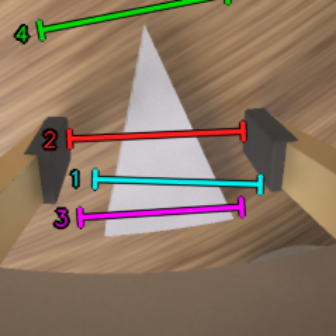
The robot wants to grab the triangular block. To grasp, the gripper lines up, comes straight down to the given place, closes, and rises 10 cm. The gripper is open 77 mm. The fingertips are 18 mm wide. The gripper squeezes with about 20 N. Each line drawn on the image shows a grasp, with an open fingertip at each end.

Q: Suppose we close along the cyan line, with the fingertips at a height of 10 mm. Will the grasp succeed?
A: Yes
